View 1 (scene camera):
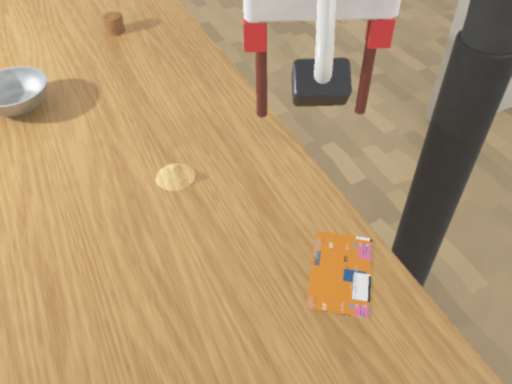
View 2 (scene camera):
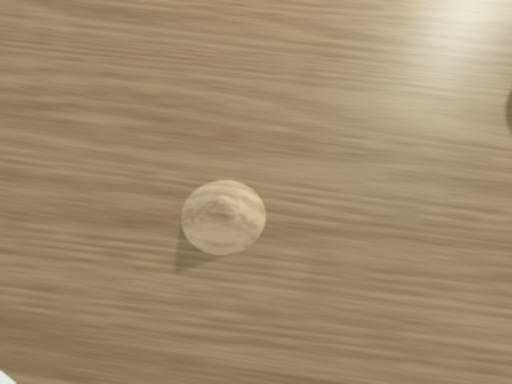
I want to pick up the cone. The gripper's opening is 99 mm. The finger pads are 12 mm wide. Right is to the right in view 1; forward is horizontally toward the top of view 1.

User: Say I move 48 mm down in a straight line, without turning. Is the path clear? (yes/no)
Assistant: no
